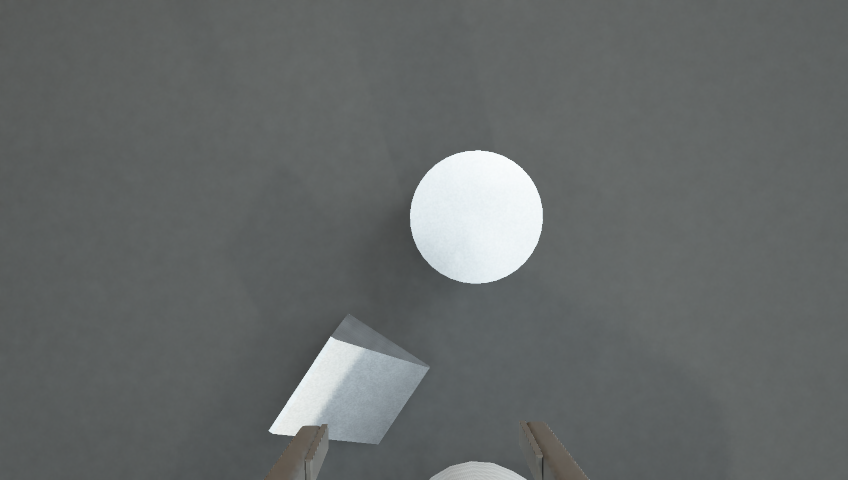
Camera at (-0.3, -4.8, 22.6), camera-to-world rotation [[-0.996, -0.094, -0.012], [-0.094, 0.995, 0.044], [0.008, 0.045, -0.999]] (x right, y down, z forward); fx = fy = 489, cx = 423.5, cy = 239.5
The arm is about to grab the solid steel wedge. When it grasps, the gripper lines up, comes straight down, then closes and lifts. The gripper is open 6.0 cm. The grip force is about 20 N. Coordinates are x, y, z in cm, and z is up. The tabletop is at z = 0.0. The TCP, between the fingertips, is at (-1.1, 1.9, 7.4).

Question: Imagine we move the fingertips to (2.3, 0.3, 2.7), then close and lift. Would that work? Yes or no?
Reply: No

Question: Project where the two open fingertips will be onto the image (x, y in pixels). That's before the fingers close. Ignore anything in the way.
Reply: (272, 337) and (418, 334)

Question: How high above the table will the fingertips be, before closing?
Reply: 2.7 cm

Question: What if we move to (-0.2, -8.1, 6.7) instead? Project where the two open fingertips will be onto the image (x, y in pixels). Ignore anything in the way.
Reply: (332, 116) and (519, 114)

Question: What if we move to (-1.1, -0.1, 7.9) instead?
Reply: (332, 378) and (529, 375)

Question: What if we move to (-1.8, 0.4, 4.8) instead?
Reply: (366, 365) and (529, 362)

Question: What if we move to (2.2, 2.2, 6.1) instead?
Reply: (241, 417) and (416, 413)
